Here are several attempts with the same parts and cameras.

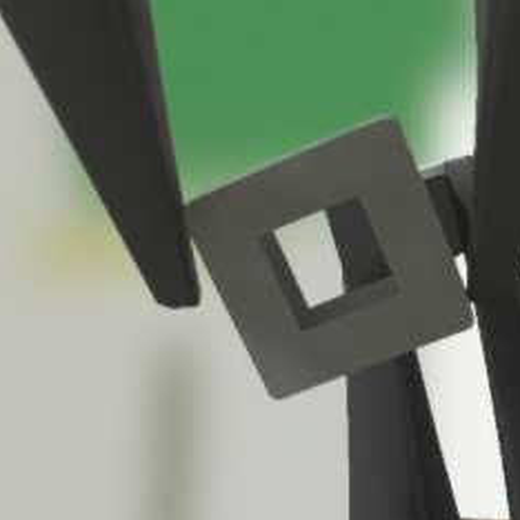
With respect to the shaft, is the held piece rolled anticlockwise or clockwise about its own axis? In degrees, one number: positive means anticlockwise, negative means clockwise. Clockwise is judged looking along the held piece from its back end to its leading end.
5

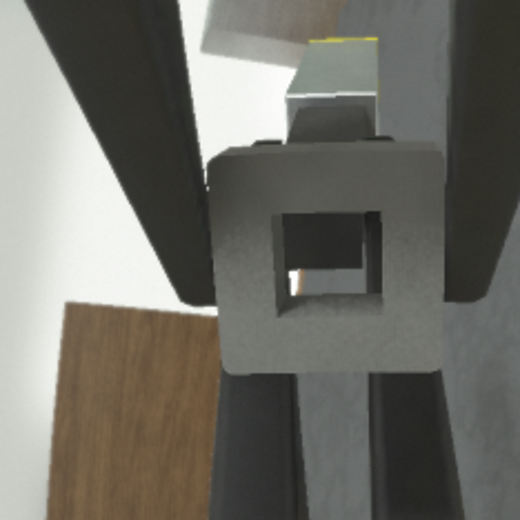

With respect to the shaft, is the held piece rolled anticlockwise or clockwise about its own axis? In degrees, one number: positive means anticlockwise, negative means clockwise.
0

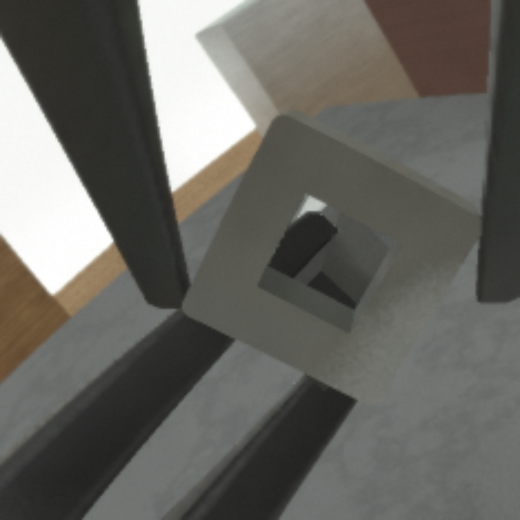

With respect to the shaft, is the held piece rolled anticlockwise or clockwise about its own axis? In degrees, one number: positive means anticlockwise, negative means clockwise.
16

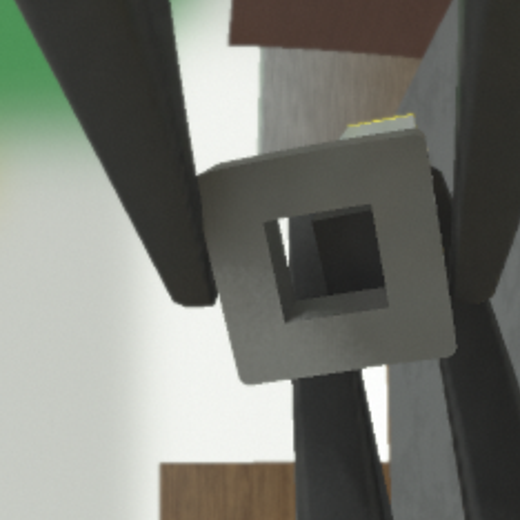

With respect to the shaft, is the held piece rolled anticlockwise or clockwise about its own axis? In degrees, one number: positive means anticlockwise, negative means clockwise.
-2

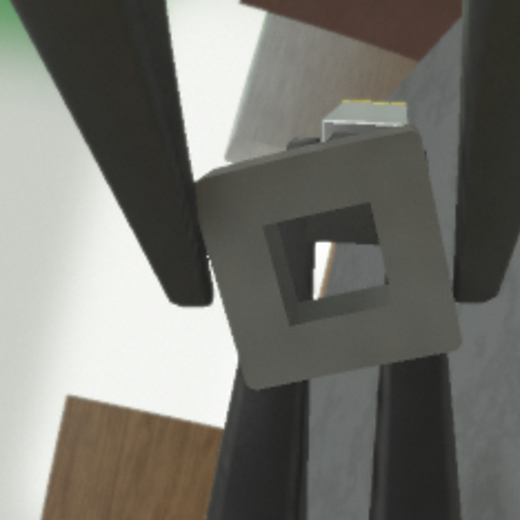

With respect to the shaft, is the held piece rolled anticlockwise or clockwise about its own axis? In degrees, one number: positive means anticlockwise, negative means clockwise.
16

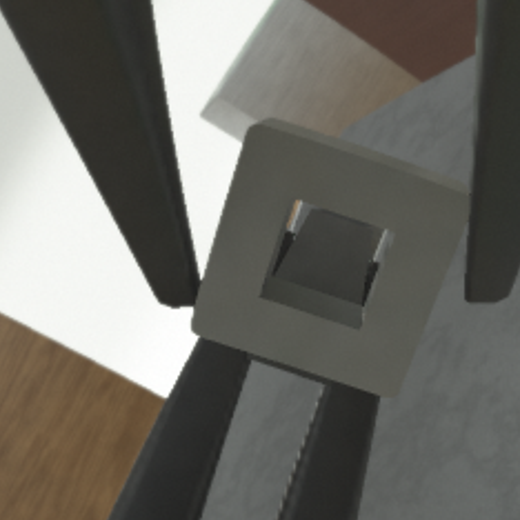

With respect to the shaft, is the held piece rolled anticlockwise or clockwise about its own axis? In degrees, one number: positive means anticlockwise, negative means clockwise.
1

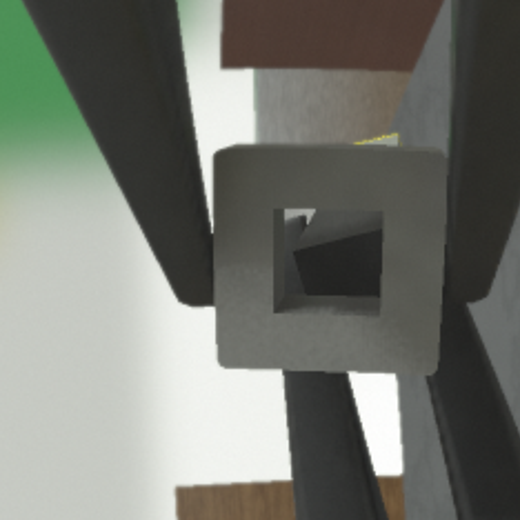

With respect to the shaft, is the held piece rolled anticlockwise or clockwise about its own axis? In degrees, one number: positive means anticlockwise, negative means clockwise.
-16

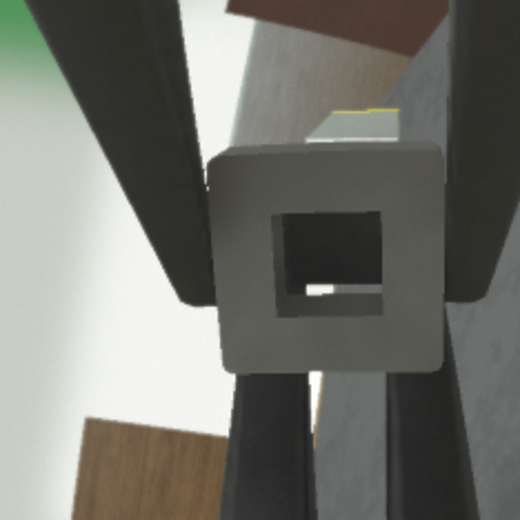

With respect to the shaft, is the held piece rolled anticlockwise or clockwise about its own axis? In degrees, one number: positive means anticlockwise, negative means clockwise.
0
